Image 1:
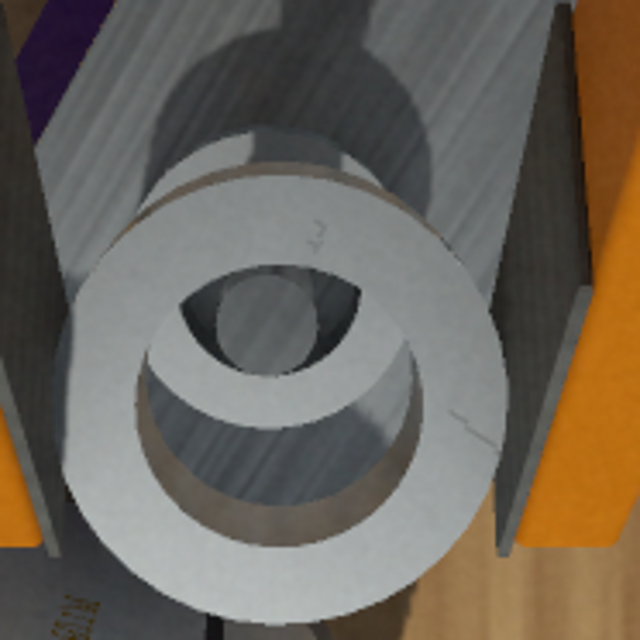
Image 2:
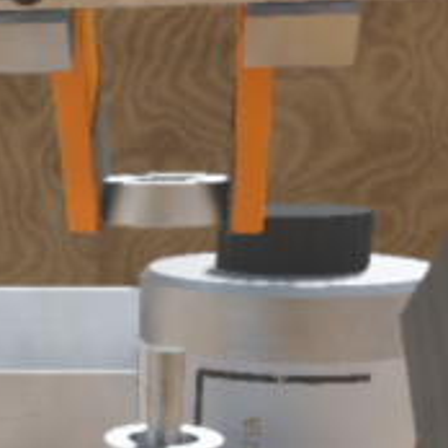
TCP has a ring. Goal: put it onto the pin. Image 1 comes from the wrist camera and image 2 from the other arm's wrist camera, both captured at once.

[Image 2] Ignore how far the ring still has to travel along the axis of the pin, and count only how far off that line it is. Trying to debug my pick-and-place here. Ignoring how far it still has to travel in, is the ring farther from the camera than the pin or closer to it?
Closer
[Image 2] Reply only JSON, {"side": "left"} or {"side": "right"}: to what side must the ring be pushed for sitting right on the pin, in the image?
{"side": "right"}
